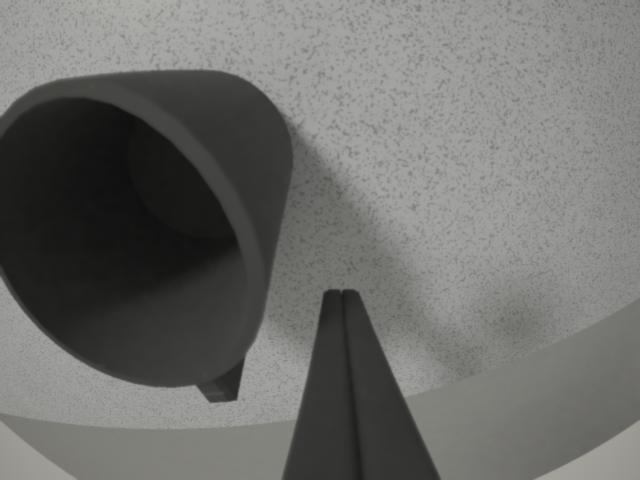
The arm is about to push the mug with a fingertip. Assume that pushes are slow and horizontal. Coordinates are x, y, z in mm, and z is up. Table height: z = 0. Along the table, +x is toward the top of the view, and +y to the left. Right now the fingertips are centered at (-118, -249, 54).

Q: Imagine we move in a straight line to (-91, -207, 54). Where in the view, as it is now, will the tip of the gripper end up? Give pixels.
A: (206, 222)

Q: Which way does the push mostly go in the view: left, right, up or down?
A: left

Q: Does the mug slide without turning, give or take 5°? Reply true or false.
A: false
